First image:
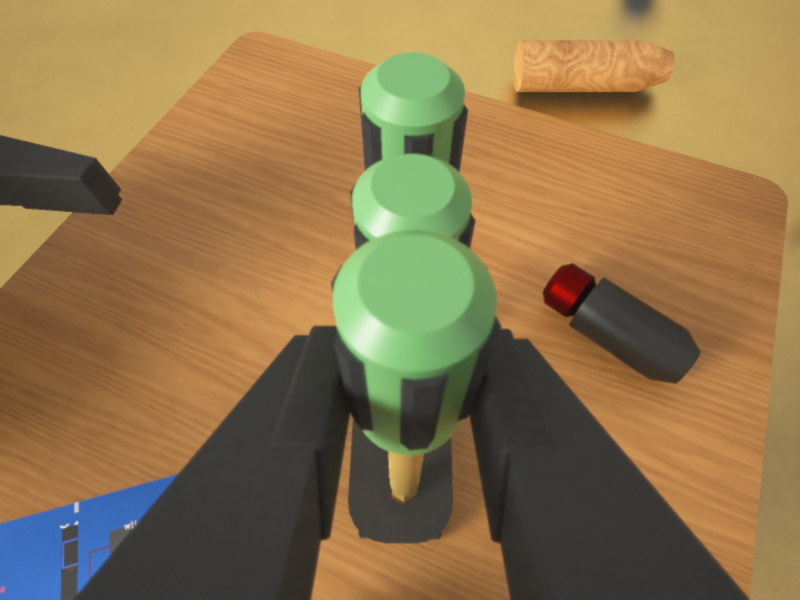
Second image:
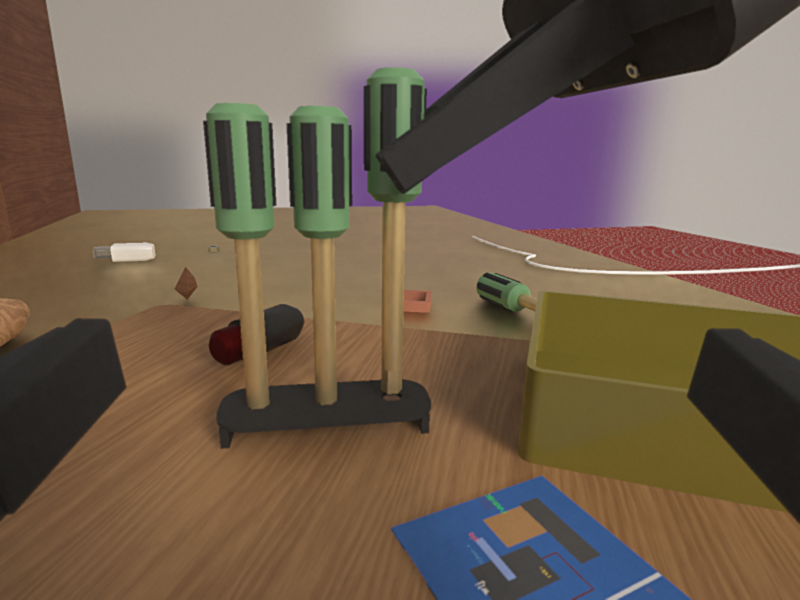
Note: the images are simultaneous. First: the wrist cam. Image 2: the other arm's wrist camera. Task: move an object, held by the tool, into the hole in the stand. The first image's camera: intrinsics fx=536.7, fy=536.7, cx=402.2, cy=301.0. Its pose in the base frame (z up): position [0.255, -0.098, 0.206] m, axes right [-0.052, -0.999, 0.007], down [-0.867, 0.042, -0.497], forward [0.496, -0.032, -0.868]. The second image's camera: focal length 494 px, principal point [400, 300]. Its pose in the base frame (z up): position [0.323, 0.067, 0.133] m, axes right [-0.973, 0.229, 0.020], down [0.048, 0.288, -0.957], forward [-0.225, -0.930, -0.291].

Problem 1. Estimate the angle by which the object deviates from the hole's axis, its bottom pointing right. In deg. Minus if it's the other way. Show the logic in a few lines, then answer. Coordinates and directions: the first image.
Bottom at [404, 487]
50 mm back along its center line: [406, 440]
If it were straight, that would be at [406, 441]
The difference has a component of 0.4 px right
At about 4.76 px/mm, that's 0.4 / 4.76 = 0.1 mm
Its upper end leans asin(0.1 / 50) = 0° that way
Answer: 0
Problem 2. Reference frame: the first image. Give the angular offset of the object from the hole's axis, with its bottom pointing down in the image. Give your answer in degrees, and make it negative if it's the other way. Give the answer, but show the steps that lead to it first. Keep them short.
Bottom at [404, 487]
50 mm back along its center line: [406, 440]
If it were straight, that would be at [406, 441]
The difference has a component of 0.7 px up in the image
At about 4.75 px/mm, that's 0.7 / 4.75 = 0.1 mm
Its upper end leans asin(0.1 / 50) = 0° that way
Answer: 0
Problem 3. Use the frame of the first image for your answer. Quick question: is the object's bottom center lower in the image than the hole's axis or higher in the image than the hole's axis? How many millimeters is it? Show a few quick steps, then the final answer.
Bottom at [404, 487], hole at [404, 489]
Gap along the axis ≈ 2.2 mm
Pushed straight in, it lands at [404, 489]
Its miss has a component of 0.4 px up in the image
Scale that way ≈ 3.54 px/mm
Offset = 0.4 / 3.54 = 0.1 mm
Answer: 0.1 mm higher
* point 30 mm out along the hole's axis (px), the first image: [405, 466]
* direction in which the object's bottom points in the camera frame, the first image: [-0.01, 0.50, 0.87]
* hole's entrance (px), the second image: [391, 395]
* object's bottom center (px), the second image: [391, 390]
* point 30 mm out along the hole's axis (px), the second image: [392, 322]
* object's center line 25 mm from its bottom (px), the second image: [392, 329]
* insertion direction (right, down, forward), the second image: [-0.02, 0.96, 0.29]
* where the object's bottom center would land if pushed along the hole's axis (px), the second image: [391, 395]
